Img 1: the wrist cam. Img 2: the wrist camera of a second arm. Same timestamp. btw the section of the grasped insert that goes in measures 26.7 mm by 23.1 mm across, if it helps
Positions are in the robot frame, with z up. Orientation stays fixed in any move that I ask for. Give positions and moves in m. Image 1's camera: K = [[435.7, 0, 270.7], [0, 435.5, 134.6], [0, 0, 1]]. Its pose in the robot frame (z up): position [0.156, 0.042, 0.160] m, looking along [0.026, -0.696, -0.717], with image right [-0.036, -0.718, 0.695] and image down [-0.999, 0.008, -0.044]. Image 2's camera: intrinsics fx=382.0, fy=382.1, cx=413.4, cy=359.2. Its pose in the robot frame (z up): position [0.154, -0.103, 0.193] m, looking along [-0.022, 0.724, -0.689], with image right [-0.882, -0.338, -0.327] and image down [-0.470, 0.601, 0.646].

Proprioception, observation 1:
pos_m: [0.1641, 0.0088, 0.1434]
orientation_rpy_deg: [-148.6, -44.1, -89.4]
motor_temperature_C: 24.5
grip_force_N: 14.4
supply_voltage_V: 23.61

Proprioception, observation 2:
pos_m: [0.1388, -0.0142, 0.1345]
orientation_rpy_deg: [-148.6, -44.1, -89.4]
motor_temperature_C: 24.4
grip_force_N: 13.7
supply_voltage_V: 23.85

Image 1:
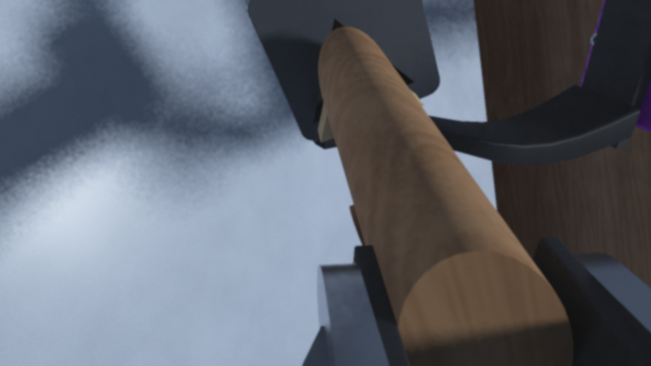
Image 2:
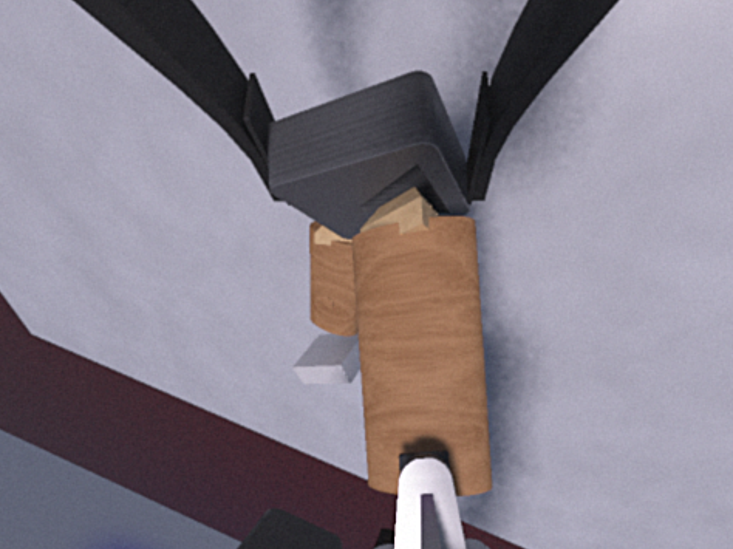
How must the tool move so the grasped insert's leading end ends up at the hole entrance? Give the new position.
[0.1396, -0.0144, 0.1346]
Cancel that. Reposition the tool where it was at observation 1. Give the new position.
[0.1641, 0.0088, 0.1434]
